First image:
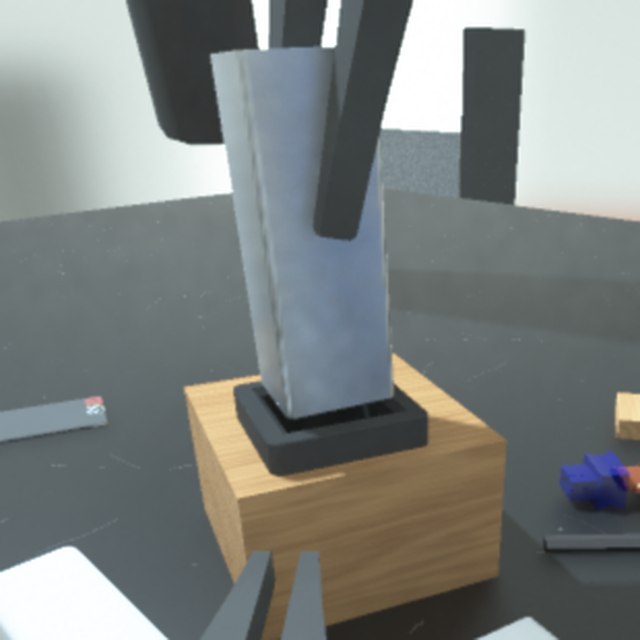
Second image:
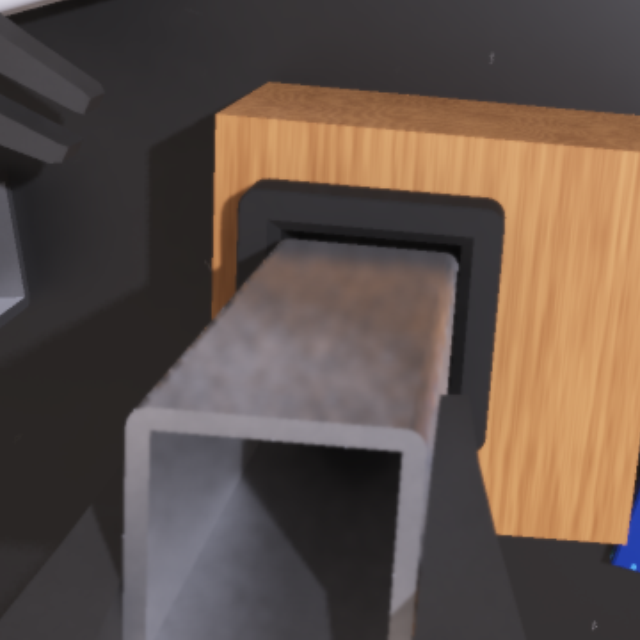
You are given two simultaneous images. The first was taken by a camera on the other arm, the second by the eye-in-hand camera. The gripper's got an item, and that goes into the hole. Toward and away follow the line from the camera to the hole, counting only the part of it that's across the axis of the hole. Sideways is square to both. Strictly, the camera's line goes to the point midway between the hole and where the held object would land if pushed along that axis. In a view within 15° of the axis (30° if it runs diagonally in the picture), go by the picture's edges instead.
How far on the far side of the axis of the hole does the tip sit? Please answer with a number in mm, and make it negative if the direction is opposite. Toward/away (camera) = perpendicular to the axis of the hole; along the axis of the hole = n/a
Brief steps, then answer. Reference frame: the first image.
The first image: tip at (326,388), hole at (326,399)
The second image: tip at (362,333), hole at (365,326)
Let g be the gap along the axis, d the offset away from the first image's camera, and s the offset to the right in the first image
s ≈ 0.1 mm
In the first image it looks 3.0 mm out along the axis: 0.92 g + 0.38 d = 3.0
In the second image it looks -0.1 mm across the axis (right is positive): 1.0 d - 0.01 s = -0.1
Solving: g = 3.3 mm, d = -0.1 mm
Answer: -0.1
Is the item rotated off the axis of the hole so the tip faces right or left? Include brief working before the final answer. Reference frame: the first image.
Tip at (326,388)
50 mm back along its center line: (305,195)
If it were straight, that would be at (312,195)
The difference has a component of 7.5 px left
At about 4.15 px/mm, that's 7.5 / 4.15 = 1.8 mm
Its tail end leans asin(1.8 / 50) = 2° that way, so its tip points right
Answer: Right
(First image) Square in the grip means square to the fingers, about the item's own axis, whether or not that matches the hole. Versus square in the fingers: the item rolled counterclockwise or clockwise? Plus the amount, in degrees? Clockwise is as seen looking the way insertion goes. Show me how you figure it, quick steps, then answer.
Across its tip, its midline runs from (273,398) to (376,377)
Square in the fingers, that would run from (274,400) to (374,376)
So it's rolled about 5° clockwise
Answer: 5 degrees clockwise
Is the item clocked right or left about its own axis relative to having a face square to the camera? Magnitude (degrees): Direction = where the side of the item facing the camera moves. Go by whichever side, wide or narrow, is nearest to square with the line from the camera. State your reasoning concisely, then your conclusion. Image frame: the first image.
Across its tip, its midline runs from (273,398) to (376,377)
Square to the camera, that would run from (271,393) to (379,382)
So it's rolled about 16° right
Answer: 16 degrees right
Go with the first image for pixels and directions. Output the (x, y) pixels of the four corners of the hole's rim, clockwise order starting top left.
(259,389), (358,373), (398,409), (288,429)
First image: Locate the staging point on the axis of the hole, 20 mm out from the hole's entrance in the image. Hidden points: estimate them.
(321,329)
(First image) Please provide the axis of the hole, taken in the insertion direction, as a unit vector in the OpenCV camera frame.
[0.01, 0.87, 0.49]
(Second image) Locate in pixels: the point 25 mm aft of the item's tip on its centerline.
(342,381)
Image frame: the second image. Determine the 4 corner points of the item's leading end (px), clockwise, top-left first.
(276,237), (458,253), (444,424), (268,409)
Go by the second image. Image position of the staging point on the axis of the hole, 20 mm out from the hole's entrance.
(349,367)
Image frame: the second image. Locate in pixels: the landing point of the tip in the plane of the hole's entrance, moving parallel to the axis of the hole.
(364,326)
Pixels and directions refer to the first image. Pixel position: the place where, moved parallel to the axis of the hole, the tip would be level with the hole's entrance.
(326,399)
